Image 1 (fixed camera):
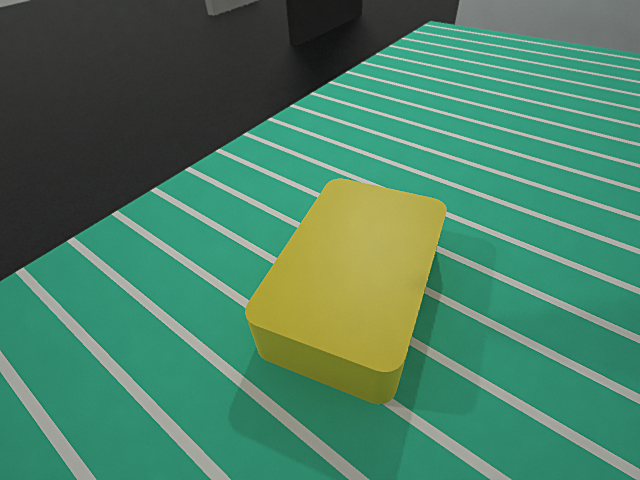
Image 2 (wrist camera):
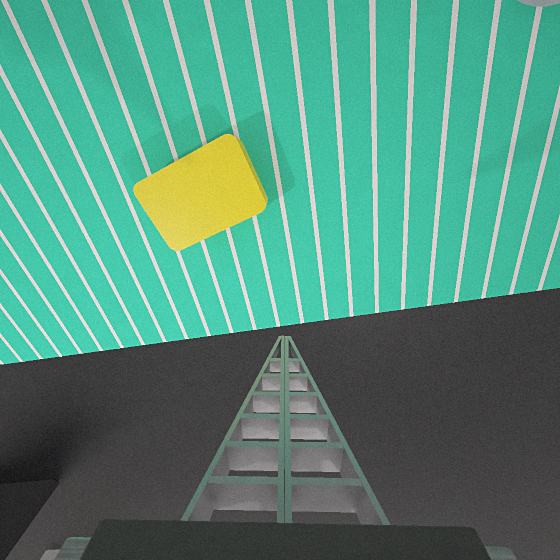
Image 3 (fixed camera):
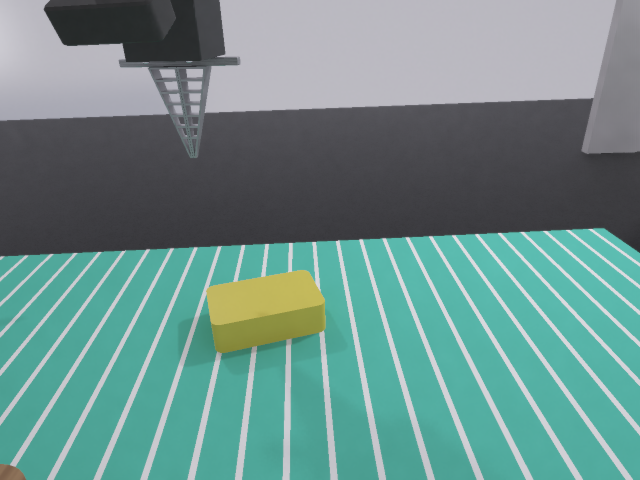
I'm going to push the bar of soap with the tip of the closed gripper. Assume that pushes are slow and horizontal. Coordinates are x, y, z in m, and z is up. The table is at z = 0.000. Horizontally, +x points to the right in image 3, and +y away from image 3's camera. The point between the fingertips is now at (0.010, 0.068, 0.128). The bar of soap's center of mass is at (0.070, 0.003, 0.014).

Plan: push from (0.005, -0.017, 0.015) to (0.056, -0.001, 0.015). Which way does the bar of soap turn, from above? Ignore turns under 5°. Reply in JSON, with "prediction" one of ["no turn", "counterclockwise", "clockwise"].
{"prediction": "no turn"}
